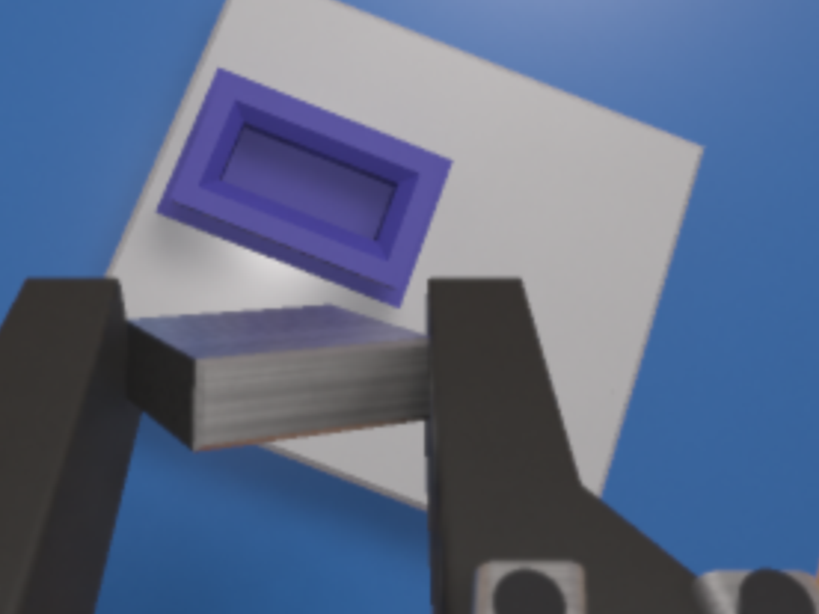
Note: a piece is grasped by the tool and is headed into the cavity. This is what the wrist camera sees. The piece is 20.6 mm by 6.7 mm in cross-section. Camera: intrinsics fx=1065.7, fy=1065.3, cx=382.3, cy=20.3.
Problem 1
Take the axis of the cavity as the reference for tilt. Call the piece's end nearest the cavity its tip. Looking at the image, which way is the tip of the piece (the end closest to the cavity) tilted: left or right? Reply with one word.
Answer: left
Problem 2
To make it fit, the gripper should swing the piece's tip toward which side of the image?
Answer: Right
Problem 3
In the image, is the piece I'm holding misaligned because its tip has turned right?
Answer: No
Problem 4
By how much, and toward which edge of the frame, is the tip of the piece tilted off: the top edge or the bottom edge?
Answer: 7° toward the top edge
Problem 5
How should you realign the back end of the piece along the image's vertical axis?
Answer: Tilt it up
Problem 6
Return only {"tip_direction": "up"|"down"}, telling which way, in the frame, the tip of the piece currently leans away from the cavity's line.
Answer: {"tip_direction": "up"}
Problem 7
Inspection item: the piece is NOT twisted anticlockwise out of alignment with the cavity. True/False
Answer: False
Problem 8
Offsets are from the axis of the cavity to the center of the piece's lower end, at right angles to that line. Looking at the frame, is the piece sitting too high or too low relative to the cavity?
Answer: Too low
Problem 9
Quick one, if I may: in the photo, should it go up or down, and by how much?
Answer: Up, 19 mm
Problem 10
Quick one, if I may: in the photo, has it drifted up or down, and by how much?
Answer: Down, 19 mm
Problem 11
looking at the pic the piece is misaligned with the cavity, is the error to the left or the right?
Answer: to the left
